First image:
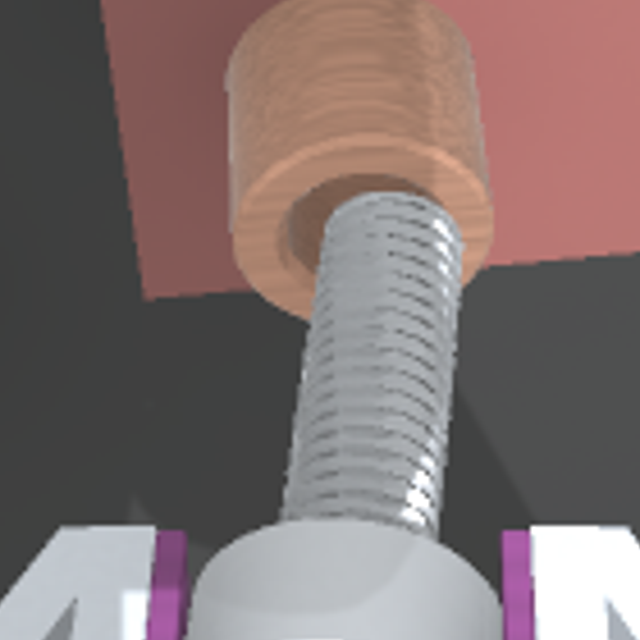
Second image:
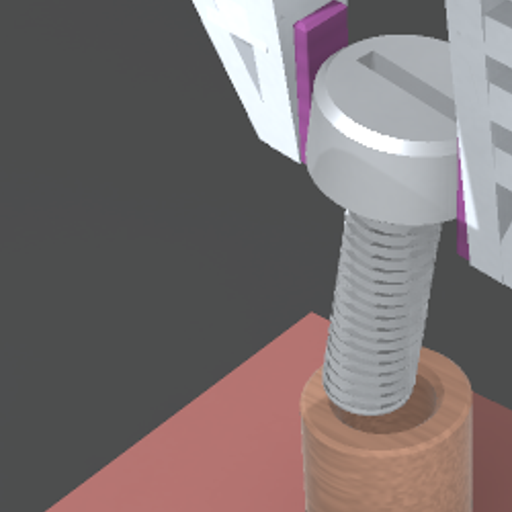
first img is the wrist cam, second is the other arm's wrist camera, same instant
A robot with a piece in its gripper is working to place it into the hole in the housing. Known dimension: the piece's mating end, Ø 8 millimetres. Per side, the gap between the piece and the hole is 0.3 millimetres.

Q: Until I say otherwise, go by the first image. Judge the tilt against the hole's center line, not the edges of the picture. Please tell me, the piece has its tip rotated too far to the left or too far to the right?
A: Too far to the right.
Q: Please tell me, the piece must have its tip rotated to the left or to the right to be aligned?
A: To the left.
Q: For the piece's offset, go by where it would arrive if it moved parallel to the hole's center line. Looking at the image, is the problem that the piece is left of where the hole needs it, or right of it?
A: It's right of it.
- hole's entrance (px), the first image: [364, 238]
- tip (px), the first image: [393, 237]
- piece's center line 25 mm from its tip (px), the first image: [347, 626]
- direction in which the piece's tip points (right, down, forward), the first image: [0.08, -0.55, 0.83]
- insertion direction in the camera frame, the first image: [-0.08, -0.53, 0.85]
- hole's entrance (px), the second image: [386, 394]
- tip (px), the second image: [367, 384]
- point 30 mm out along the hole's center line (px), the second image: [378, 99]
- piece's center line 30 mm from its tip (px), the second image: [411, 108]
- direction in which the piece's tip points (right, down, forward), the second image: [-0.20, 0.82, 0.53]
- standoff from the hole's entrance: 0.7 mm
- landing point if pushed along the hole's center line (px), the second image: [368, 390]
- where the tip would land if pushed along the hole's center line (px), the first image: [392, 228]
